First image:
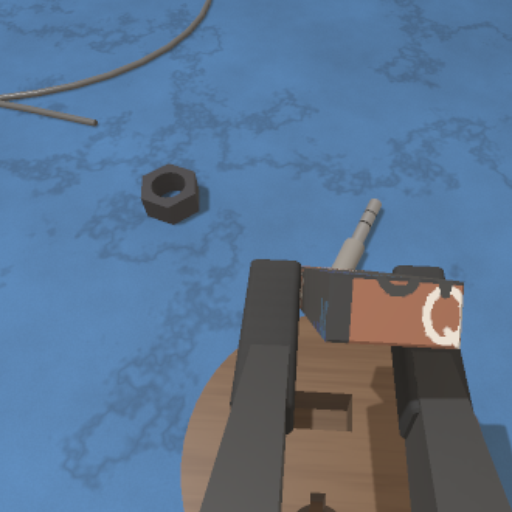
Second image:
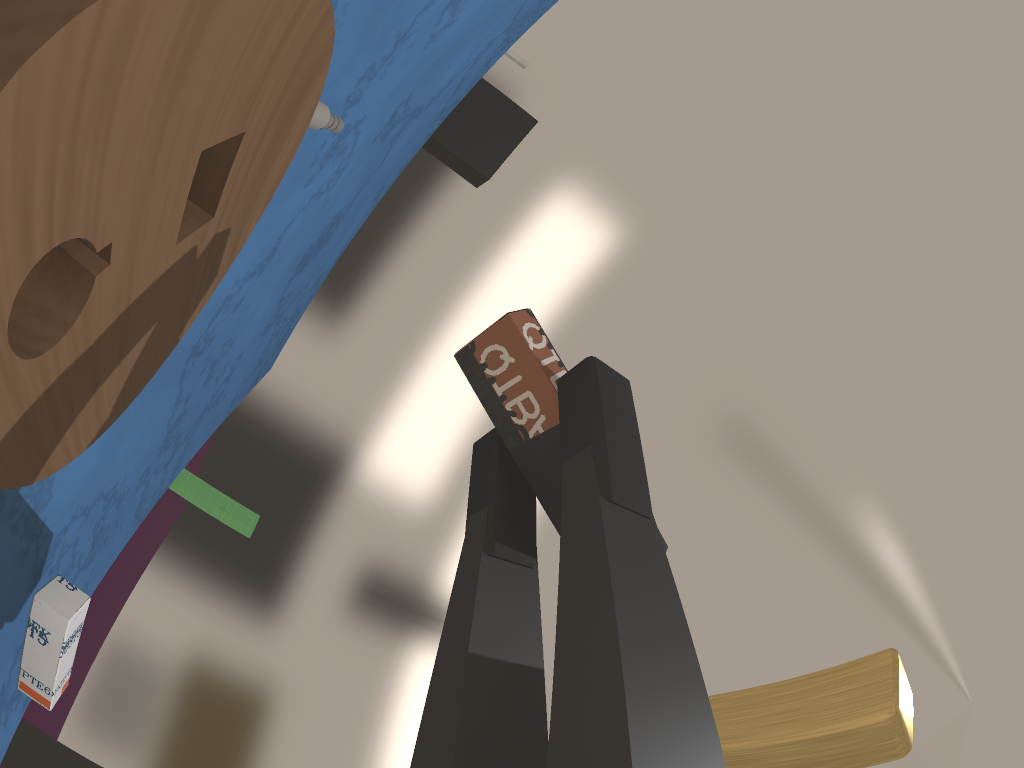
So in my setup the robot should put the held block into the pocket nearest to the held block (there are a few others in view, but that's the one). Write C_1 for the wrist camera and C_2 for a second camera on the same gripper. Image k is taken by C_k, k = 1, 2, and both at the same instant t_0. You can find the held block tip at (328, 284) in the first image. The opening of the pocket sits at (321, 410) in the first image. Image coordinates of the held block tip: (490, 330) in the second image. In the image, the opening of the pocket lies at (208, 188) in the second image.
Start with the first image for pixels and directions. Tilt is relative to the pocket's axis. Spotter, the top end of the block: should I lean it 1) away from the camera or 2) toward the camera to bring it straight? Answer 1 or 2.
1
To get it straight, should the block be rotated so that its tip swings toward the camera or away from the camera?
Toward the camera
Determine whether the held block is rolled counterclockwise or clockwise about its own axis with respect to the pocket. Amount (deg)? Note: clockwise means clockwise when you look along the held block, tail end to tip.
Counterclockwise, 1°
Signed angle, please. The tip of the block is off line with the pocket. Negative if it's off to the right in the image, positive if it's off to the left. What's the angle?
9°
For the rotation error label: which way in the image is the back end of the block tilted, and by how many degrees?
Right, 9°
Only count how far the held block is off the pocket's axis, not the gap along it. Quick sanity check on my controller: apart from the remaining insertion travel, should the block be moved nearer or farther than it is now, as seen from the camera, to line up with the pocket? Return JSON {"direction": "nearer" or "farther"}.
{"direction": "nearer"}
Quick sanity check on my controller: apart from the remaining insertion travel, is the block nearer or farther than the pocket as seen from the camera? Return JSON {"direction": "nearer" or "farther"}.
{"direction": "farther"}
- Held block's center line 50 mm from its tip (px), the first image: (376, 303)
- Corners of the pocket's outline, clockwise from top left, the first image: (291, 390), (352, 394), (352, 431), (288, 428)
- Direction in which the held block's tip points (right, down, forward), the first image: [-0.10, 0.02, 0.99]
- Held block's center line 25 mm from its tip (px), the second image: (550, 432)
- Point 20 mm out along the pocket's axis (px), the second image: (287, 243)
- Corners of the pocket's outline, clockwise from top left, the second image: (201, 151), (245, 131), (214, 217), (175, 245)
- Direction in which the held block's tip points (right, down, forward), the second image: [-0.51, -0.86, 0.06]
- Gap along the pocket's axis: 63.4 mm
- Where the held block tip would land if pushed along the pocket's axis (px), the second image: (248, 160)
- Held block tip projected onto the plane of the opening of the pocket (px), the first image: (318, 374)
